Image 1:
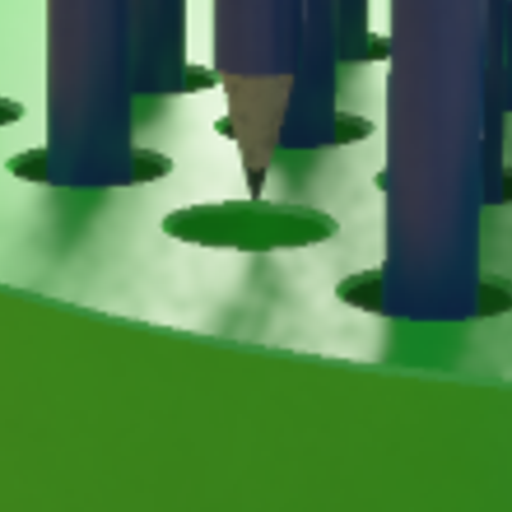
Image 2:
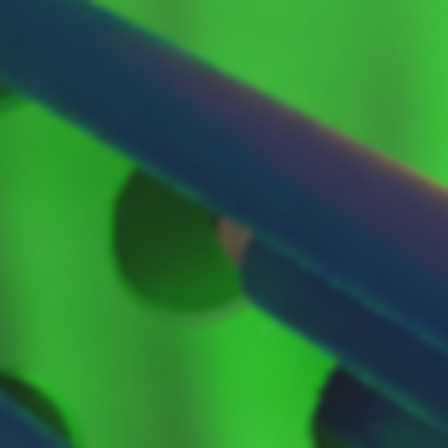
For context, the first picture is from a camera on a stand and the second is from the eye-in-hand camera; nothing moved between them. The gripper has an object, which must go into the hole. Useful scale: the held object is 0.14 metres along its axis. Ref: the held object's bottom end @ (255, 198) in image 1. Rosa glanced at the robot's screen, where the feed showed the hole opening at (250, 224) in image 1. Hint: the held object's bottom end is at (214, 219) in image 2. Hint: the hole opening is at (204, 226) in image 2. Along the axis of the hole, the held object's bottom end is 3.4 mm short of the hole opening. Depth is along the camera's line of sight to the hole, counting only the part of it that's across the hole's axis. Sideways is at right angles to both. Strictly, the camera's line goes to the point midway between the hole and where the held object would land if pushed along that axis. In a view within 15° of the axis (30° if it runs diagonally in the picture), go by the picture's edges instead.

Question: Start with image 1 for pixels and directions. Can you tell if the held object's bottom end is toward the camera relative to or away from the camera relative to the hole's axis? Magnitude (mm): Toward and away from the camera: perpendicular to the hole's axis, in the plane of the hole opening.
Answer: toward, 1.7 mm
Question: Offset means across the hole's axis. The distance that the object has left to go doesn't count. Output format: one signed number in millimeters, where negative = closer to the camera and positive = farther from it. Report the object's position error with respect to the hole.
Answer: -1.7
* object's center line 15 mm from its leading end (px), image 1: (257, 56)
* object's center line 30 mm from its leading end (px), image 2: (380, 321)
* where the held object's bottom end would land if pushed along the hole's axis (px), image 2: (197, 209)
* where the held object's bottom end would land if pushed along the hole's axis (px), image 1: (254, 229)
